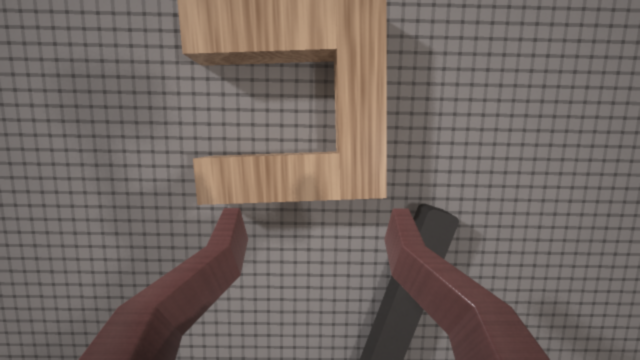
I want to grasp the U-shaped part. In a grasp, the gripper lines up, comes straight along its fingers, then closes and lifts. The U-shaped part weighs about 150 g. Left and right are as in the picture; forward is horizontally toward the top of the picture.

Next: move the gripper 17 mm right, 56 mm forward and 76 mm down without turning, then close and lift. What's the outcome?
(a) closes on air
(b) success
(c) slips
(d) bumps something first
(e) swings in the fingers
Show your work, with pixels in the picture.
Open fingertips: (298, 103) and (389, 104)
Their height above the table: 17 mm
Way in: clear.
The fingers overlap it by 20 mm from their tips.
Width at the pads: 28 mm
Once gripped, the pads press on it head-on.
Weight: about 150 g
Center of mass: (303, 106)
The pads can hold that.
Answer: b

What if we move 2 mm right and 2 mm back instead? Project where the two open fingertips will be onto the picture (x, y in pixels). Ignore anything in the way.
(248, 228) and (391, 228)

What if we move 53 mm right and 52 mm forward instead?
(379, 90) and (531, 91)

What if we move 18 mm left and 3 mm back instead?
(199, 231) and (343, 232)
